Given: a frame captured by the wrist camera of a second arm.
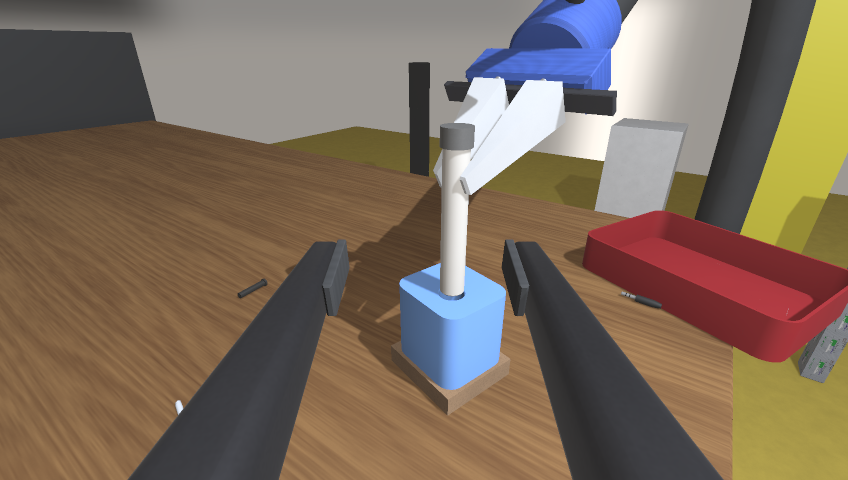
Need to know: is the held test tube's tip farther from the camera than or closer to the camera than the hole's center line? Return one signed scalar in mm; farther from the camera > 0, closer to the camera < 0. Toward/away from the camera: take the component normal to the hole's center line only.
+0.3
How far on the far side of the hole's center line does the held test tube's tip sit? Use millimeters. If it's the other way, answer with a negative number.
+0.3
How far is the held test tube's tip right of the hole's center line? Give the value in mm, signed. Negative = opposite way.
+0.2
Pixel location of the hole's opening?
[451, 292]
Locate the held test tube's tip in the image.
[451, 290]
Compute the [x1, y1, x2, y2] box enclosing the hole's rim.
[438, 286, 464, 300]
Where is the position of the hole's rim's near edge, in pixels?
[451, 300]
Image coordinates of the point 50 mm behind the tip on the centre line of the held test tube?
[454, 224]
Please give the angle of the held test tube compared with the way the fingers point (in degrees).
60°
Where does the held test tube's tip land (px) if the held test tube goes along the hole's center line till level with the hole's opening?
[451, 292]
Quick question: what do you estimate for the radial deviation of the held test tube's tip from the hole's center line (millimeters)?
0.4 mm
